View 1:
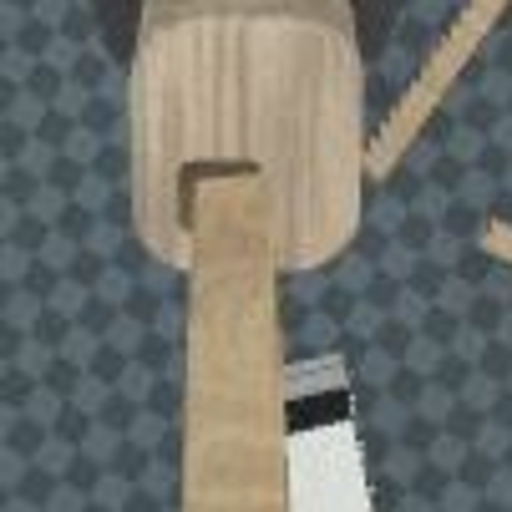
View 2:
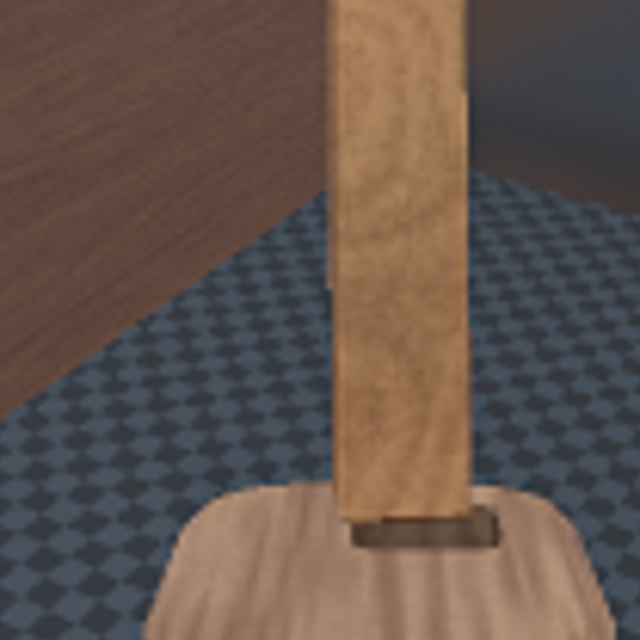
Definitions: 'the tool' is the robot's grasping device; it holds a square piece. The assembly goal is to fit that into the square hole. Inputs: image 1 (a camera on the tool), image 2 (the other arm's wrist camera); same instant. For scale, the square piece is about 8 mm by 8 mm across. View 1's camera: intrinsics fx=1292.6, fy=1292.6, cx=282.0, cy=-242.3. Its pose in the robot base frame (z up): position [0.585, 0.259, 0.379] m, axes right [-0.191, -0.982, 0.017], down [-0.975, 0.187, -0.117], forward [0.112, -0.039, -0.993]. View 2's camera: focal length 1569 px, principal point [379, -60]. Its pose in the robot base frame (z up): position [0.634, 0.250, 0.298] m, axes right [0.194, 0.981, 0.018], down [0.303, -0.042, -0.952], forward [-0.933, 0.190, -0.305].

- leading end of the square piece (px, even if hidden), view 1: [234, 207]
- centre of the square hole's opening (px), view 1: [220, 197]
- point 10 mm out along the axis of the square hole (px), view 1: [218, 254]
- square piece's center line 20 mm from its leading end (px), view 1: [235, 331]
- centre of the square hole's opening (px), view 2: [425, 525]
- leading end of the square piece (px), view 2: [400, 504]
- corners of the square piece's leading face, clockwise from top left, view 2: [339, 489], [448, 485], [465, 520], [348, 525]
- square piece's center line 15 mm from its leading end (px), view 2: [397, 260]
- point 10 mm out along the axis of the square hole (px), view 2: [425, 361]
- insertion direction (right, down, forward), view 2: [0.00, 1.00, -0.06]
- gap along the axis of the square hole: 1.2 mm
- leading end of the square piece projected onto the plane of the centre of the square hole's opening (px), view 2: [400, 523]
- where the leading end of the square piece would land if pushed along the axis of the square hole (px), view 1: [234, 201]
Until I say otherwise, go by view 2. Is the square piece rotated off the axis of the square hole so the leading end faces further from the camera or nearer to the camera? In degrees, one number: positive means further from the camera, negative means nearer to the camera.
+1
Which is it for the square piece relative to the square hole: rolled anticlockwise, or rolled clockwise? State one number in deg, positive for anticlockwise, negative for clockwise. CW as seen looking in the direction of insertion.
+6
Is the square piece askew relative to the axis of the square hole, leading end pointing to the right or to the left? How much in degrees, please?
right, 1°
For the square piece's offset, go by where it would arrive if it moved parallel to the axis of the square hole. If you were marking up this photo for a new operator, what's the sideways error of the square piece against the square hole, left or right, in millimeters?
Left, 1.6 mm
